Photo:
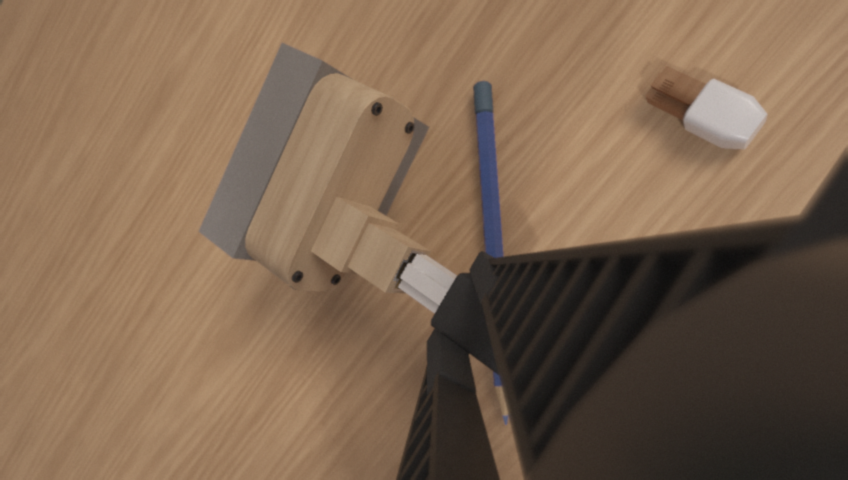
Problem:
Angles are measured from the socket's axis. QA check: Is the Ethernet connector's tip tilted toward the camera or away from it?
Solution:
The tip is tilted 6° toward the camera.
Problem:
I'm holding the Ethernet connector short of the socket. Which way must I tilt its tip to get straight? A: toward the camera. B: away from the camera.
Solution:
B
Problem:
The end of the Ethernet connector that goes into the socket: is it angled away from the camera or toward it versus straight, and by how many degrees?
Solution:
Toward the camera, 6°
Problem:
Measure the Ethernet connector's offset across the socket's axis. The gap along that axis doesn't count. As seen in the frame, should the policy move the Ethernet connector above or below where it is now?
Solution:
Below
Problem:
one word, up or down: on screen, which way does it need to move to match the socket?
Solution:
down
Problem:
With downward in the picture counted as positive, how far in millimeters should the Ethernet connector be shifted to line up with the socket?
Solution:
+0.7 mm
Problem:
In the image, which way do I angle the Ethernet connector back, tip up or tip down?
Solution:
Tip down
